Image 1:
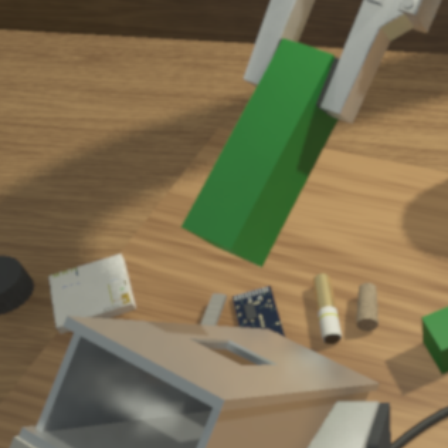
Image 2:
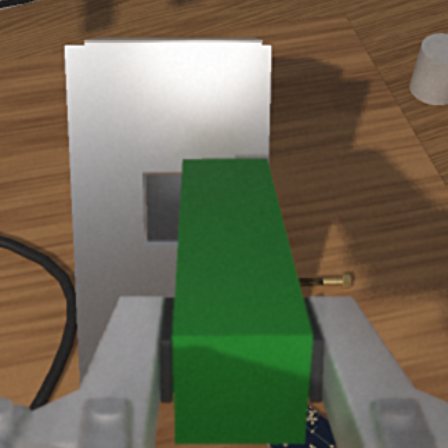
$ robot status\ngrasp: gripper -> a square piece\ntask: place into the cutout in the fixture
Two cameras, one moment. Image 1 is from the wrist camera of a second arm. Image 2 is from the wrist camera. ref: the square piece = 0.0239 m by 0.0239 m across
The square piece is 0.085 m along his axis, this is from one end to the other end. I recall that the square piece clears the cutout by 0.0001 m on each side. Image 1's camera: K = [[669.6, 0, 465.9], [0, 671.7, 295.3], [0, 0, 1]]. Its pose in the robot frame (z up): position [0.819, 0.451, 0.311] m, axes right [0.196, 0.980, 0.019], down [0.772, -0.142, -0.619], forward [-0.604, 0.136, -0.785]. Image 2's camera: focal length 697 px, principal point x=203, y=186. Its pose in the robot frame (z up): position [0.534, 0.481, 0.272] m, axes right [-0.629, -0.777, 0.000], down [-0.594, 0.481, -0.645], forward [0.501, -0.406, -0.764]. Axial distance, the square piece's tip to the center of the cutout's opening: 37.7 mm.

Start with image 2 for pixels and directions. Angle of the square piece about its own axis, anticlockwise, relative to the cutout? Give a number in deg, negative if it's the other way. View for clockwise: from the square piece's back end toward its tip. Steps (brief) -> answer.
Across its tip, its midline runs from x=182, y=197 to x=265, y=197
Matched to the cutout, that would run from x=182, y=197 to x=265, y=197
So it's rolled about 0°
Final answer: 0
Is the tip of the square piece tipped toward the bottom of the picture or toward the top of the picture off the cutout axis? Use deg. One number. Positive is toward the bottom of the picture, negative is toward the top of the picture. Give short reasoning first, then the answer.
Tip at x=224, y=197
50 mm back along its center line: x=232, y=288
If it were straight, that would be at x=231, y=252
The difference has a component of 37.2 px toward the bottom of the picture
At about 4.29 px/mm, that's 37.2 / 4.29 = 8.7 mm
Its back end leans asin(8.7 / 50) = 10° that way, so its tip points toward the top of the picture
Final answer: -10
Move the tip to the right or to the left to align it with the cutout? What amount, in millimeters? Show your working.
Tip at x=224, y=197, cutout at x=181, y=209
Gap along the axis ≈ 37.7 mm
Pushed straight in, it lands at x=221, y=170
Its miss has a component of 40.1 px to the right
Scale that way ≈ 2.91 px/mm
Offset = 40.1 / 2.91 = 13.8 mm
Final answer: Left, 13.8 mm
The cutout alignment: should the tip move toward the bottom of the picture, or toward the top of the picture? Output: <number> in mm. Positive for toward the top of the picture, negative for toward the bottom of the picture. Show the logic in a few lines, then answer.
Tip at x=224, y=197, cutout at x=181, y=209
Gap along the axis ≈ 37.7 mm
Pushed straight in, it lands at x=221, y=170
Its miss has a component of 38.9 px toward the top of the picture
Scale that way ≈ 2.83 px/mm
Offset = 38.9 / 2.83 = 13.7 mm
Final answer: -13.7
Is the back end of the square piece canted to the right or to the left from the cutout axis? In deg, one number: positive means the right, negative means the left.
0
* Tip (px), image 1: x=222, y=248
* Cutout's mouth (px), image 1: x=235, y=352
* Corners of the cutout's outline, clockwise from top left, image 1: x=192, y=339, x=229, y=340, x=275, y=363, x=241, y=364
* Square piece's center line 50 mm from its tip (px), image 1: x=281, y=136
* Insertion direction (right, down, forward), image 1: [-0.38, 0.92, 0.02]
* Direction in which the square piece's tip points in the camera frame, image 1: [-0.42, 0.90, -0.15]
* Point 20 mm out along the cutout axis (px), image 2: x=179, y=225
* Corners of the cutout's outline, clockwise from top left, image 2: x=145, y=175, x=216, y=175, x=215, y=242, x=146, y=242
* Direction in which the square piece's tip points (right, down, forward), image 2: [-0.01, -0.39, 0.92]
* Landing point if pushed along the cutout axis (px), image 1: x=186, y=337
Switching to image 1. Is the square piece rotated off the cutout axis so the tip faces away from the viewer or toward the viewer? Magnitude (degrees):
Toward, 9 degrees
